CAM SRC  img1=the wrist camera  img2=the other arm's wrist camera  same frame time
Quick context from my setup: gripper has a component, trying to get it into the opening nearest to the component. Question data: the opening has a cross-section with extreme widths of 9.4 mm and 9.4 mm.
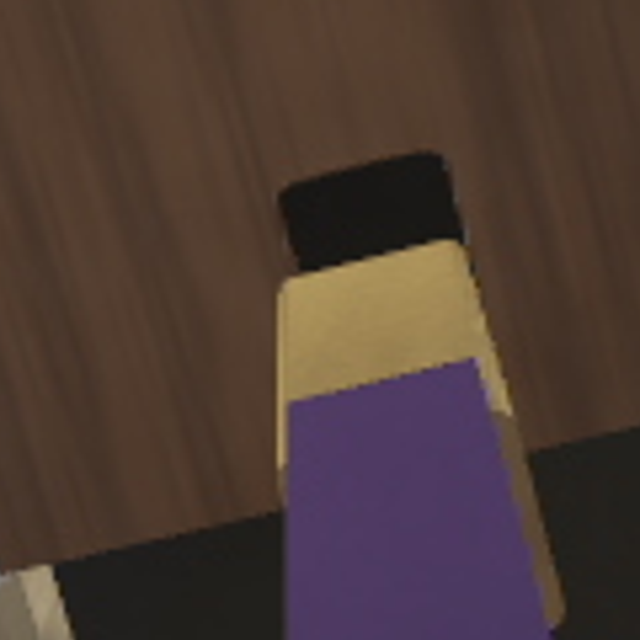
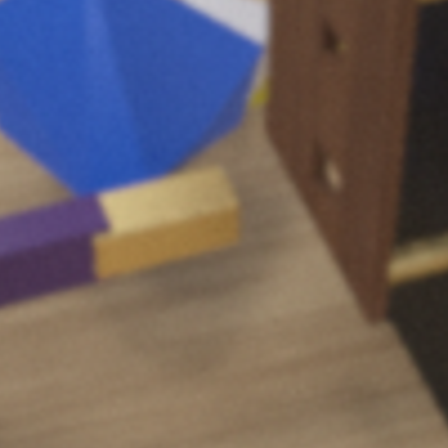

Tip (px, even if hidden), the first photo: (390, 344)
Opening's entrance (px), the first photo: (378, 249)
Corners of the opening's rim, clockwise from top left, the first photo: (272, 191), (440, 147), (483, 307), (317, 348)
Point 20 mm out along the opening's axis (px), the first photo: (397, 379)
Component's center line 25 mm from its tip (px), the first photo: (426, 580)
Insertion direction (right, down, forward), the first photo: [0.09, -0.25, 0.96]
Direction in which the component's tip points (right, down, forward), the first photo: [0.09, -0.25, 0.97]
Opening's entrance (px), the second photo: (325, 179)
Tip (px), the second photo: (229, 203)
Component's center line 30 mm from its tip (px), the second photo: (35, 253)
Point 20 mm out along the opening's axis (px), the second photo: (201, 211)
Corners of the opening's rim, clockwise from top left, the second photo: (315, 136), (338, 177), (335, 221), (313, 181)
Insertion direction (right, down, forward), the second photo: [0.94, -0.27, 0.22]
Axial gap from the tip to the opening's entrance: 15.5 mm
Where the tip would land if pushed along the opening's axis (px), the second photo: (325, 178)
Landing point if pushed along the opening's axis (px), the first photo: (376, 248)

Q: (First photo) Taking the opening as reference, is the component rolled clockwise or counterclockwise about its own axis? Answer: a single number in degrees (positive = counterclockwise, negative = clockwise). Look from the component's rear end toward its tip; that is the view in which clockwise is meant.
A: 0.0

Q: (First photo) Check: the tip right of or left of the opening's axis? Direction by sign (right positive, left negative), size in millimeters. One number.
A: -0.1
